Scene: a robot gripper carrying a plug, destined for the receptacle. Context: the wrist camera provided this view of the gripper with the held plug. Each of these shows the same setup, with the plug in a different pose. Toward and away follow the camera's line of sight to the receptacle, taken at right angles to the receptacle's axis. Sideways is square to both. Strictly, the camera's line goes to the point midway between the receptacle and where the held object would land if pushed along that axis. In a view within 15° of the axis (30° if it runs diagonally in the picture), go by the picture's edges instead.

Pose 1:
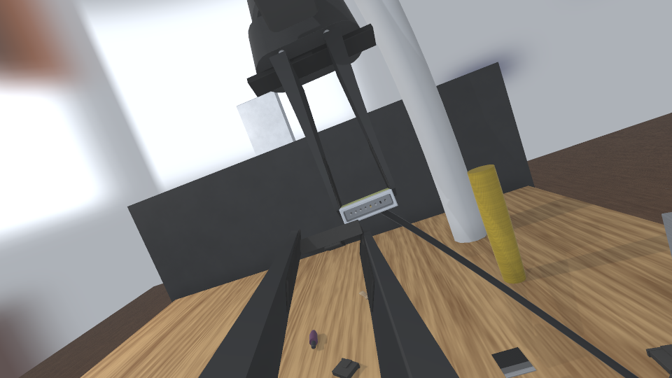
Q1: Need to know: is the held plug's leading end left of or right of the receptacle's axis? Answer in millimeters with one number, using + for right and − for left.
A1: -13

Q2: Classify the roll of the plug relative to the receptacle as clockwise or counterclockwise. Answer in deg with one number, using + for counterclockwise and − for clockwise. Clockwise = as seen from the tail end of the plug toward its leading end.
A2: -2

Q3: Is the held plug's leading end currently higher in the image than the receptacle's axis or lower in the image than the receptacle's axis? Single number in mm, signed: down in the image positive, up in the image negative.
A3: 13

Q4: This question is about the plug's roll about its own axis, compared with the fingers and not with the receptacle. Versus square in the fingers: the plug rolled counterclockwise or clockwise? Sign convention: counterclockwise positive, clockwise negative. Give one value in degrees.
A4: 18

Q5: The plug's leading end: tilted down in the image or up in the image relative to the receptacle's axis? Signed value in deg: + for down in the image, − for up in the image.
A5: 15

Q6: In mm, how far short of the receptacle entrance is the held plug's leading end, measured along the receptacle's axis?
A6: Hard to tell when looking along the axis: roughly 6 to 21 mm. A side view would help.

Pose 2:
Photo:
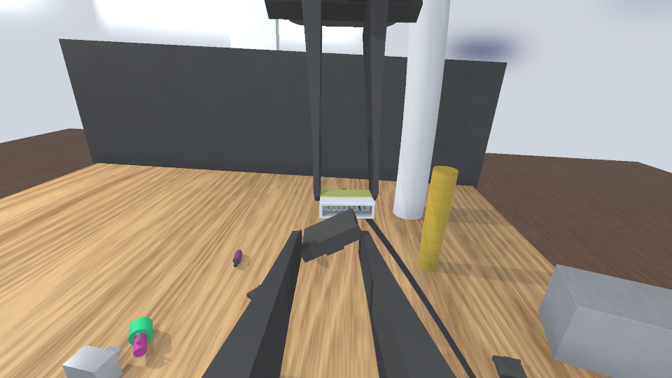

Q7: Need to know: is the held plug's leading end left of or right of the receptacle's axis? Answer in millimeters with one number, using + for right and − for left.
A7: -8

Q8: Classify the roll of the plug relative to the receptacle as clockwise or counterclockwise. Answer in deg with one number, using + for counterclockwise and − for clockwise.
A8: 25

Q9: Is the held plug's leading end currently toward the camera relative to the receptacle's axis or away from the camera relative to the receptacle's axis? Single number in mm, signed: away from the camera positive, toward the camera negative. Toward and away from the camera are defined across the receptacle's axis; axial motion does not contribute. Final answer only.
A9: 1

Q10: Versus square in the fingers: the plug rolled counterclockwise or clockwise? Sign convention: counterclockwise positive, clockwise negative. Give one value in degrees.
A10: 25

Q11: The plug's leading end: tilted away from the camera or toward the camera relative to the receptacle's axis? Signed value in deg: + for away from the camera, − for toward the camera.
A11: -2
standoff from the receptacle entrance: 10 mm

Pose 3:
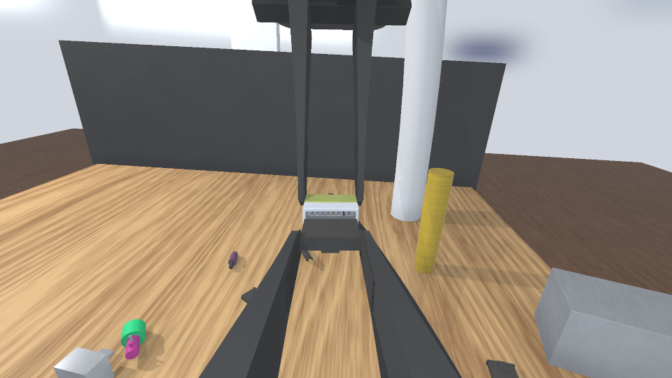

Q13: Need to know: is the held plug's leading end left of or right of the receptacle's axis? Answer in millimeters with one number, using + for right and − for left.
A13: 0

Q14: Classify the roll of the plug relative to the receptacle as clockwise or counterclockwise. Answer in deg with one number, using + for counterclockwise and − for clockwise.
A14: 0

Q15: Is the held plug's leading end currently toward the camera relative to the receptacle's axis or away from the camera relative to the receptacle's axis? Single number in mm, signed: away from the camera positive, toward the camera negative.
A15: 0

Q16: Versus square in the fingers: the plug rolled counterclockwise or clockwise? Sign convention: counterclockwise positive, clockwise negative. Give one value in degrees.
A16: 0

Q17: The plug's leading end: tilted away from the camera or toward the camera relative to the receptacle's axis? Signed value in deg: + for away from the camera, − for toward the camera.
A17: 0
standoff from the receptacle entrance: 9 mm

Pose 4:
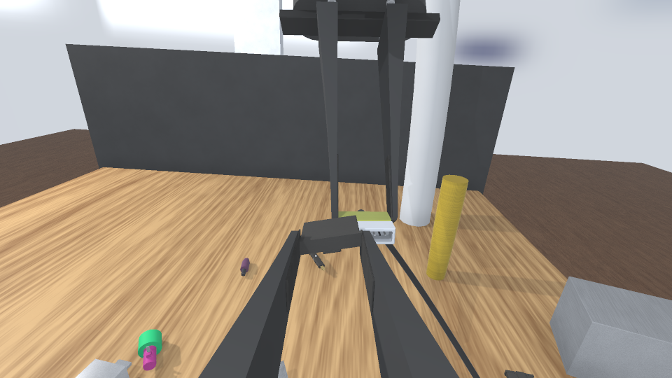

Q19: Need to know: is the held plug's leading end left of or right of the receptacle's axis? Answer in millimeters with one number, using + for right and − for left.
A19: -15

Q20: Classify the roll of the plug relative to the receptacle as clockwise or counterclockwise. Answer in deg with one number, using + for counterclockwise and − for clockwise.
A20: 9

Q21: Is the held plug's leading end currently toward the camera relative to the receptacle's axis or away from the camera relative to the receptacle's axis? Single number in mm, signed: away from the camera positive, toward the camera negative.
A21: -10

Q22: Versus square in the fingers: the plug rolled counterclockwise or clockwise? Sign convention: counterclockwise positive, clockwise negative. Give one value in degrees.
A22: 9

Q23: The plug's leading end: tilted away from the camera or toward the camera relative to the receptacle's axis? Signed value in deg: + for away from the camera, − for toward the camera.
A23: 0
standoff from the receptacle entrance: 4 mm

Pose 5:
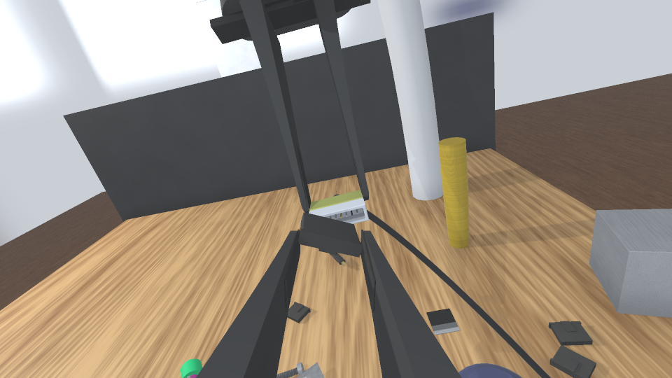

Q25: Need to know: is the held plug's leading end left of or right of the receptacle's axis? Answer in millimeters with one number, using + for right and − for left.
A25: -5

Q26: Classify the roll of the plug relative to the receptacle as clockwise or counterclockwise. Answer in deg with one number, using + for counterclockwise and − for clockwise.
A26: -31

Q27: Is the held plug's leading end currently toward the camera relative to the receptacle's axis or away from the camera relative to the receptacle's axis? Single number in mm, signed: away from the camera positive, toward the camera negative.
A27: 1

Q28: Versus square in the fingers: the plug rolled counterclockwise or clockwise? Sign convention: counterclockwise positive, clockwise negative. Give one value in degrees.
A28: -16

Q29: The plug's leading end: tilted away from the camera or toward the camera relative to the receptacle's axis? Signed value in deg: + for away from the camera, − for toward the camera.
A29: -2
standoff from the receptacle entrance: 2 mm

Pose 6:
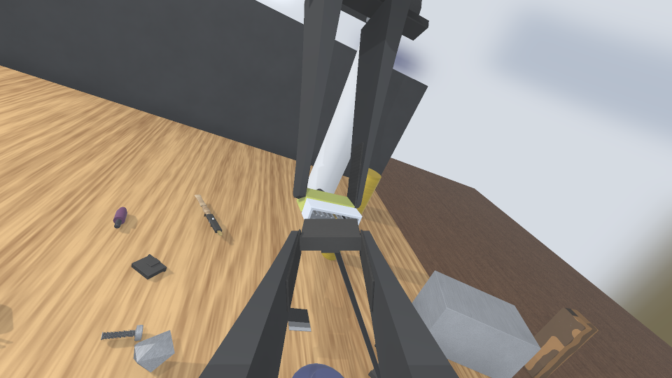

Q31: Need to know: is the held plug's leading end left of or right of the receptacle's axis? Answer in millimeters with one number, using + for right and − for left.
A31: -3

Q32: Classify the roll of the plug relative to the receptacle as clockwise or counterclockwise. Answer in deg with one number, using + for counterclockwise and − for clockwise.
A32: 19

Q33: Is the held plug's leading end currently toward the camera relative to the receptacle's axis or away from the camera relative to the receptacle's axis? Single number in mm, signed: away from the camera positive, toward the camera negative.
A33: -2

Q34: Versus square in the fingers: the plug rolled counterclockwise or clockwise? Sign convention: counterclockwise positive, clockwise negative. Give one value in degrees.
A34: 0

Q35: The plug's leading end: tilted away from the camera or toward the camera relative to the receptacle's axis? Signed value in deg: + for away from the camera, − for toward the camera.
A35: 15
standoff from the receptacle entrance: 4 mm

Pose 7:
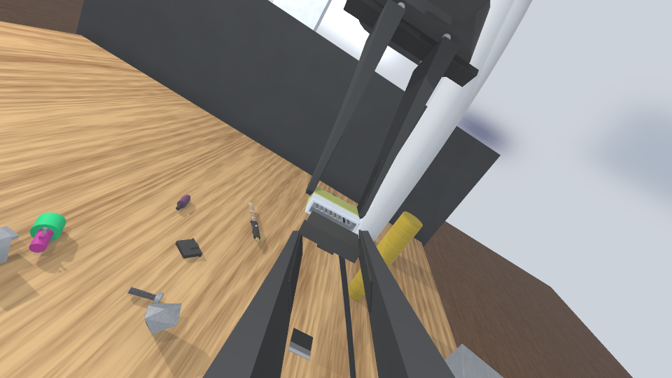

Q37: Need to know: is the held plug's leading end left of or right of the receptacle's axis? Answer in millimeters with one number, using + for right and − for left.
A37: 0

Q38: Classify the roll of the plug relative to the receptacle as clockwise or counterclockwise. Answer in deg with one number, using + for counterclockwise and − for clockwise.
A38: 1

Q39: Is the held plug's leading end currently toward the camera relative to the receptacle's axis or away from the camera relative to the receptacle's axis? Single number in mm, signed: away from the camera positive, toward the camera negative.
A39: 0

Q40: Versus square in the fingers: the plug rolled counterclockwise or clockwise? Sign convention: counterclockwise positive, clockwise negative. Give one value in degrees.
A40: -28

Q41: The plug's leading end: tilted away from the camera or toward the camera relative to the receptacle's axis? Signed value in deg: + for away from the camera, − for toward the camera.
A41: 7
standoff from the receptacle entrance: 11 mm

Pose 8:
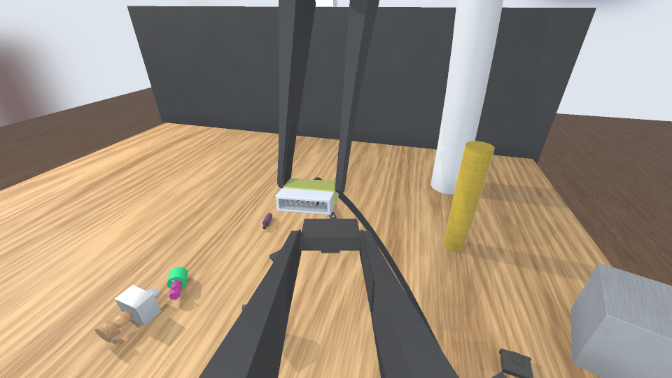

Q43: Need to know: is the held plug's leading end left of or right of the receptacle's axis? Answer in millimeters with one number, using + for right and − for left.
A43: 15

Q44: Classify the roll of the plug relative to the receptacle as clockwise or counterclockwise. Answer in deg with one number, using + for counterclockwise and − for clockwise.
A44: -1

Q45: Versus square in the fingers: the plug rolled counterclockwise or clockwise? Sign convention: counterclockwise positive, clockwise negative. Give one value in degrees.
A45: 0

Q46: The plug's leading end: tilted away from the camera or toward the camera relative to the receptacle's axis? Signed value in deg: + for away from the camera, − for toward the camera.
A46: 12
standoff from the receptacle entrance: 8 mm
